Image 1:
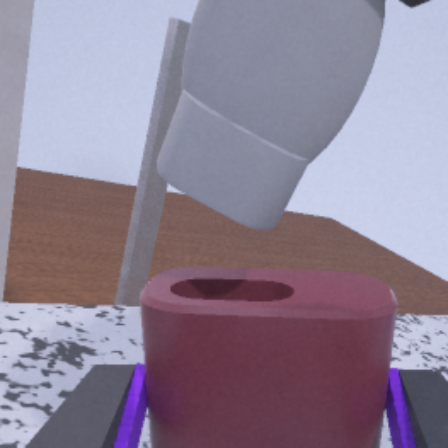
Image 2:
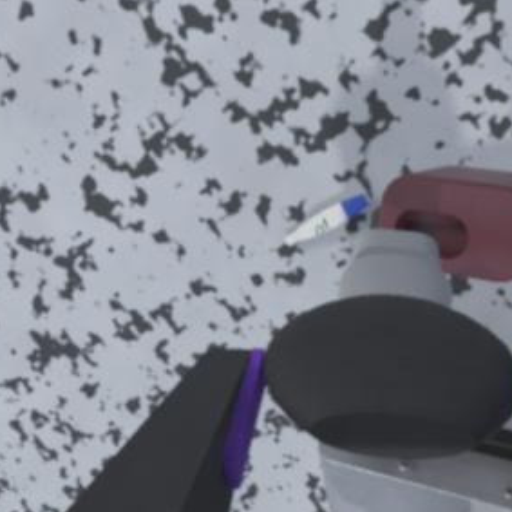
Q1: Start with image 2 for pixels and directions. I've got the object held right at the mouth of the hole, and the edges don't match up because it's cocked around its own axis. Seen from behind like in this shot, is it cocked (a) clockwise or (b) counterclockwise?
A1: a
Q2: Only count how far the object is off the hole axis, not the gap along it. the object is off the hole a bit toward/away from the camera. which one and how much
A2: away, 2.7 mm
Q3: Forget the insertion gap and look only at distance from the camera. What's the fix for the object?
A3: Move it toward the camera.
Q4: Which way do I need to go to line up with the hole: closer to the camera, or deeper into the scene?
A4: Closer to the camera.
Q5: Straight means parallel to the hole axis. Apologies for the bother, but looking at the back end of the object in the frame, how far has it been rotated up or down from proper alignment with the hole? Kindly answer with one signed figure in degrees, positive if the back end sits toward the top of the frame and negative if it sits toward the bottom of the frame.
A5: -19.4°
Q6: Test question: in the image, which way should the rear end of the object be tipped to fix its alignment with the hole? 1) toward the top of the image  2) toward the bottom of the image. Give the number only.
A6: 1
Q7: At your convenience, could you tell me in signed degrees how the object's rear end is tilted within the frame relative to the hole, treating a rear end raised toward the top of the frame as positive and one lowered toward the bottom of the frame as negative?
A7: -19.4°
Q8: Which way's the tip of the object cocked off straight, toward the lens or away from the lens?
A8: Away
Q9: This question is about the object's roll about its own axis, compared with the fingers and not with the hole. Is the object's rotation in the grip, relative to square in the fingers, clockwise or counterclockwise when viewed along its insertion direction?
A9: Clockwise
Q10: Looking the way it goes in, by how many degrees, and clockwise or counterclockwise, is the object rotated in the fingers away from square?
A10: It's rotated 4.1° clockwise away from square.
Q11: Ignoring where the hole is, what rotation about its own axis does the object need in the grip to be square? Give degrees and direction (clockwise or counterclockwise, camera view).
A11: 4.1° counterclockwise
